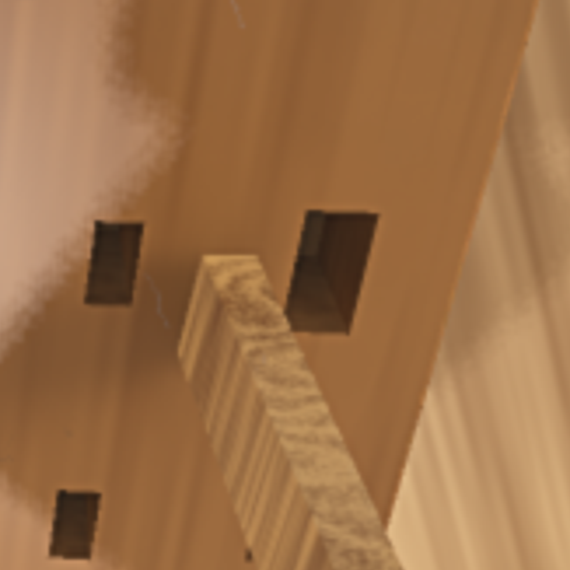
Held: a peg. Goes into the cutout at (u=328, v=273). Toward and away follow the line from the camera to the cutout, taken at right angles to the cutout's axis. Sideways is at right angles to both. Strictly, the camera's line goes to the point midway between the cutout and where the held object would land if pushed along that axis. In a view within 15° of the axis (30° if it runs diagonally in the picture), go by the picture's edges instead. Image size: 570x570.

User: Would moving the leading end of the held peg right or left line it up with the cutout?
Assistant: right
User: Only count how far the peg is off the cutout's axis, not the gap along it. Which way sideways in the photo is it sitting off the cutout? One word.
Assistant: left
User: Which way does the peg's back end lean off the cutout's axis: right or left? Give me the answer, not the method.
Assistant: right
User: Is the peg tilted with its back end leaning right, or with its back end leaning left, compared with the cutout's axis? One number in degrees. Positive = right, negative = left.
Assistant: +3
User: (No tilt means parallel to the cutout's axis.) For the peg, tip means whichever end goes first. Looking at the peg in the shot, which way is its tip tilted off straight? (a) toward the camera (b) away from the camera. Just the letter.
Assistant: a
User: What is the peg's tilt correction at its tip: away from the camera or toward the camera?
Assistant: The tip needs 10° away from the camera.
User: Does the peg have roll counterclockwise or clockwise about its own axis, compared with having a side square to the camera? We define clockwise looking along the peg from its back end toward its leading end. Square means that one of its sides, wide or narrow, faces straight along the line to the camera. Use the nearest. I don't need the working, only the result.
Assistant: clockwise
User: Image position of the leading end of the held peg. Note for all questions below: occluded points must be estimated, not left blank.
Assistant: (216, 305)
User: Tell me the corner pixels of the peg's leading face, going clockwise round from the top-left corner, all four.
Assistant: (202, 254), (256, 255), (229, 353), (177, 352)
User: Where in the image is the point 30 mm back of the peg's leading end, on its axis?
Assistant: (310, 534)
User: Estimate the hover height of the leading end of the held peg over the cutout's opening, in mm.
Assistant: 2.0 mm
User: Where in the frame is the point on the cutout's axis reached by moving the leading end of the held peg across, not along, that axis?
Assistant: (332, 283)
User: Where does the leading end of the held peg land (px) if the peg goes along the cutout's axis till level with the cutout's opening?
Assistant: (213, 295)
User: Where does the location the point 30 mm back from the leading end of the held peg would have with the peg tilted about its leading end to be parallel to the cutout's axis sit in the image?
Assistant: (265, 486)
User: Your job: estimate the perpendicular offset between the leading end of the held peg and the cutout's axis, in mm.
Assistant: 9.1 mm
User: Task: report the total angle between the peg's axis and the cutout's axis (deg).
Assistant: 11 degrees
